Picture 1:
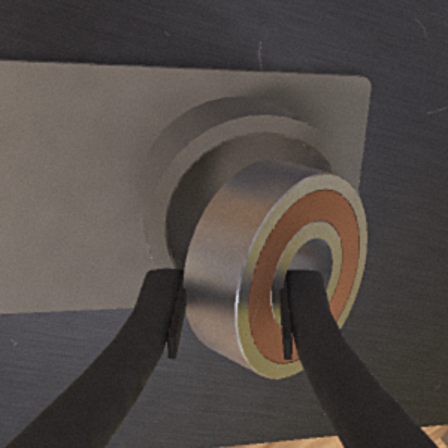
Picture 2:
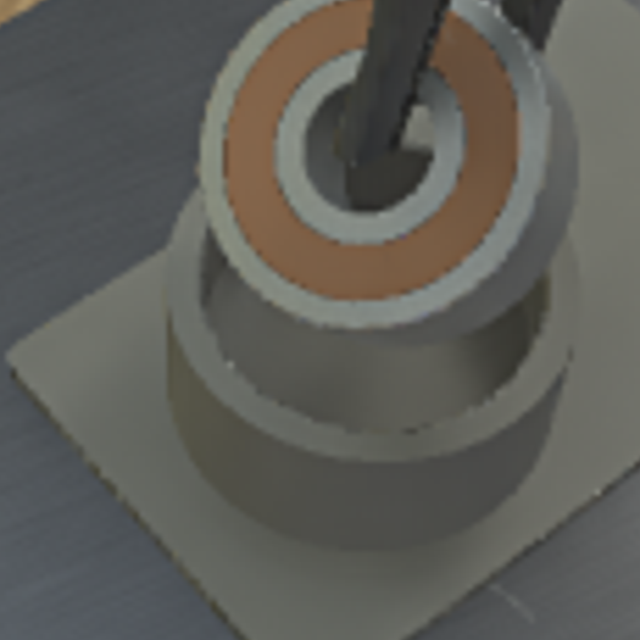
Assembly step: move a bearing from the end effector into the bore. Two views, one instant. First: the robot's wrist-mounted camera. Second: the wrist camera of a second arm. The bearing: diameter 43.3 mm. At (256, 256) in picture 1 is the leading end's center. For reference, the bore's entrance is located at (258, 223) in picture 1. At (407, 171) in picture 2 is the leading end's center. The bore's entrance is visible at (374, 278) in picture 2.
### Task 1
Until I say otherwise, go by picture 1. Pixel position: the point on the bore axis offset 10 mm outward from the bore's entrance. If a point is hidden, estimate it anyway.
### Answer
(269, 238)
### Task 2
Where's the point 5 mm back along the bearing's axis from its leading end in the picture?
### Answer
(274, 263)
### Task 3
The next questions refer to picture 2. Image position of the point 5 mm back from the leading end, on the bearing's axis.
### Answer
(394, 162)
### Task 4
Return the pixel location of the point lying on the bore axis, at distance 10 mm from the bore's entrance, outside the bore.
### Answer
(380, 232)
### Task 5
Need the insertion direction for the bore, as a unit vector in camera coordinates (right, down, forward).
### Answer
[0.05, 0.54, 0.84]
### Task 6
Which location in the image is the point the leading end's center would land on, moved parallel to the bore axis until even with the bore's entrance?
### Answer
(396, 251)
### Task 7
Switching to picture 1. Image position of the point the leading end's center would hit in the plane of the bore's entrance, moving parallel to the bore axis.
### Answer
(237, 228)
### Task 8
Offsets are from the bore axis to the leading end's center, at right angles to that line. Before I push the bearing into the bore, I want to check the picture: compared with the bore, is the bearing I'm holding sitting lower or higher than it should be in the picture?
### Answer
lower
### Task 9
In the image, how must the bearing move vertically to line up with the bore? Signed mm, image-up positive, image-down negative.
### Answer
+1 mm
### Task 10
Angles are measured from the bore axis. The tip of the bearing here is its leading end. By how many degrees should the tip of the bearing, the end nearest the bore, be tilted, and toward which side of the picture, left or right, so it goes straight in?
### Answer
32.8° to the right
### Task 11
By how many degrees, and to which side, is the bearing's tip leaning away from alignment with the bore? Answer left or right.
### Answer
32.8 degrees, left
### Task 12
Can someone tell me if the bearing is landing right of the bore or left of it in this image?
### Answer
It's landing left of it.
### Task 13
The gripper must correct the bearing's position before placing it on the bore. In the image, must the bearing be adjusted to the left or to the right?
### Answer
To the right
